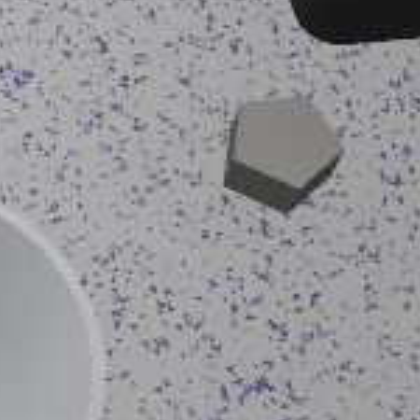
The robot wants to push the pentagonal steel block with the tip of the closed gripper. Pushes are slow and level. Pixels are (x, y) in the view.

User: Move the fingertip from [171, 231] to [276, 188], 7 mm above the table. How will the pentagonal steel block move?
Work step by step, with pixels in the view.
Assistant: In the view, it goes mostly right.
The center of mass is at [279, 152].
The push's line passes below the center of mass.
Pushing right, below the center of mass, turns it counterclockwise.
Answer: It slides, and turns counterclockwise by about 20° (seen from above).
